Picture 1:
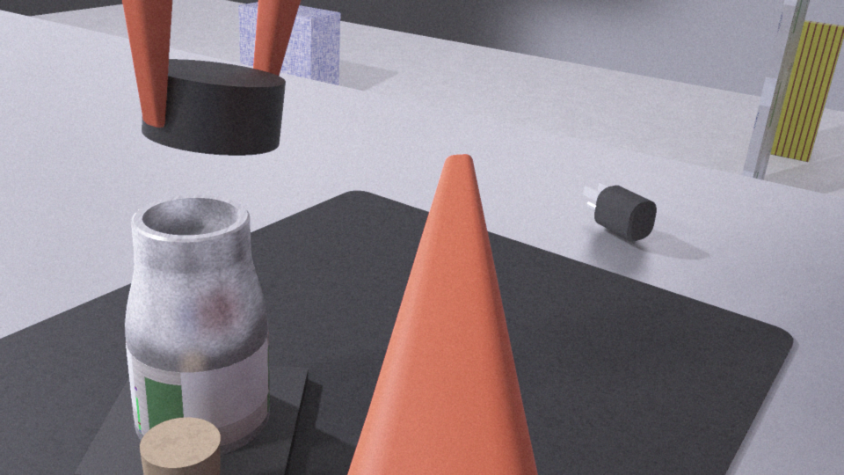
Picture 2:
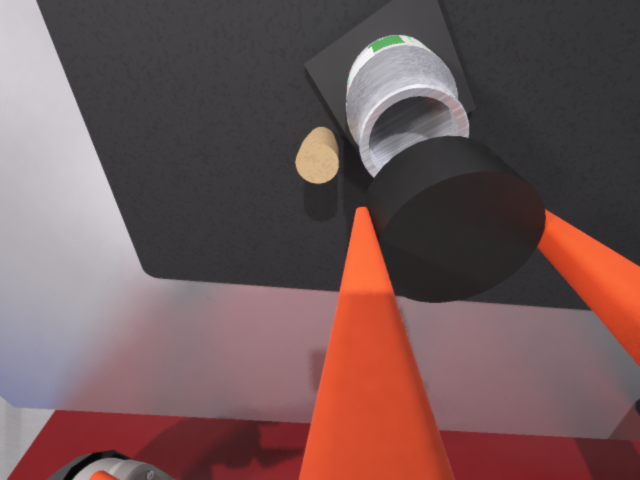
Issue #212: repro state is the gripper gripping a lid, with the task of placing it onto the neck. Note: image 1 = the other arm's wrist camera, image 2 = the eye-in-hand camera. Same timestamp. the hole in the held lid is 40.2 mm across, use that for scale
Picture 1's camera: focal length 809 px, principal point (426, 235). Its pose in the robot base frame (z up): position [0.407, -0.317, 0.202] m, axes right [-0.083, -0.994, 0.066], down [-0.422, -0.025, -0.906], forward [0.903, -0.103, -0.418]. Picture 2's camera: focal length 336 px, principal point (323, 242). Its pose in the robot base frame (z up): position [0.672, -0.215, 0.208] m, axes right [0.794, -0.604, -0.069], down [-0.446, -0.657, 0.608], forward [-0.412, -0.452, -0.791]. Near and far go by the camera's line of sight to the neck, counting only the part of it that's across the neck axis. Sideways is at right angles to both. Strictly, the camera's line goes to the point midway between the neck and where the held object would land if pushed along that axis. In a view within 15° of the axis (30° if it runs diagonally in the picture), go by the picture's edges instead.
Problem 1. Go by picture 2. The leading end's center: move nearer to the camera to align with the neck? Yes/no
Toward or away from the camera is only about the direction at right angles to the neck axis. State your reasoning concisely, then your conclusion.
Picture 2: leading end at (432, 203), neck at (413, 142)
Picture 1: leading end at (211, 137), neck at (191, 215)
Let g be the gap along the axis, d the offset away from picture 2's camera, and s the offset to the right in picture 2
s ≈ -0.9 mm
In picture 2 it looks 19.2 mm out along the axis: 0.39 g + 0.92 d + 0.01 s = 19.2
In picture 1 it looks 24.7 mm out along the axis: 0.92 g - 0.14 d + 0.37 s = 24.7
Solving: g = 28.5 mm, d = 8.8 mm
Answer: Yes

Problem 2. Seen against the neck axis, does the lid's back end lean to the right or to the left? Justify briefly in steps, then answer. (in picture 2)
Leading end at (432, 203)
20 mm back along its center line: (457, 244)
If it were straight, that would be at (447, 243)
The difference has a component of 9.3 px to the right
At about 4.1 px/mm, that's 9.3 / 4.1 = 2.3 mm
Its back end leans asin(2.3 / 20) = 7° that way, so its leading end points to the left
Answer: Right

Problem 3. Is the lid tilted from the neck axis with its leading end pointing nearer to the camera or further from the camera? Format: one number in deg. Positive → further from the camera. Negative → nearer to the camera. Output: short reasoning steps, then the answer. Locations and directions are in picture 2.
Leading end at (432, 203)
20 mm back along its center line: (457, 244)
If it were straight, that would be at (447, 243)
The difference has a component of 4.9 px further from the camera
At about 2.96 px/mm, that's 4.9 / 2.96 = 1.7 mm
Its back end leans asin(1.7 / 20) = 5° that way, so its leading end points nearer to the camera
Answer: -5
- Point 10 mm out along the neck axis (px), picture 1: (189, 188)
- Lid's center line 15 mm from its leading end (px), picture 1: (215, 91)
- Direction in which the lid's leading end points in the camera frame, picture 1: [-0.16, 0.94, 0.32]
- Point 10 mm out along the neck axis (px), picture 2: (417, 153)
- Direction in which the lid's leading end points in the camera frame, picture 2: [-0.07, -0.62, 0.78]
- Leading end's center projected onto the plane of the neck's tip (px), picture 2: (418, 164)
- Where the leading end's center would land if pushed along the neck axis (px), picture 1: (215, 219)

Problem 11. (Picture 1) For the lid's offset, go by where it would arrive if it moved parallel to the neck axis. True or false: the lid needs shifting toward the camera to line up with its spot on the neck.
False

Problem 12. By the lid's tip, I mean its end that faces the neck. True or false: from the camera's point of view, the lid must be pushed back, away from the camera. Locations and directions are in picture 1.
True
